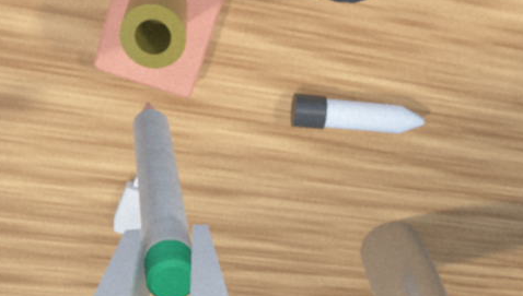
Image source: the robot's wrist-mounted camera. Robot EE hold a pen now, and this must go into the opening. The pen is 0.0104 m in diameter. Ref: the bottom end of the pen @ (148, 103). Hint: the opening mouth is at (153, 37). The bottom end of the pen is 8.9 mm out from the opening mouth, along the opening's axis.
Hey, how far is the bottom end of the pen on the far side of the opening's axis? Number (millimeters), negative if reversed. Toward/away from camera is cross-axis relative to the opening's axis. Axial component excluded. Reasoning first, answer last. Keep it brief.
Leading end at (148, 103), opening at (153, 37)
Gap along the axis ≈ 8.9 mm
Pushed straight in, it lands at (149, 93)
Its miss has a component of 56.0 px to the far side
Scale that way ≈ 3.05 px/mm
Offset = 56.0 / 3.05 = 18.4 mm
Answer: 18.4

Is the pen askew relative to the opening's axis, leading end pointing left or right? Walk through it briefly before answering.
Leading end at (148, 103)
50 mm back along its center line: (158, 178)
If it were straight, that would be at (136, 174)
The difference has a component of 21.6 px right
At about 4.07 px/mm, that's 21.6 / 4.07 = 5.3 mm
Its tail end leans asin(5.3 / 50) = 6° that way, so its leading end points left
Answer: Left
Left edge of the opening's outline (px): (134, 33)
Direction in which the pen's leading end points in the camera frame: [-0.25, -0.51, 0.82]
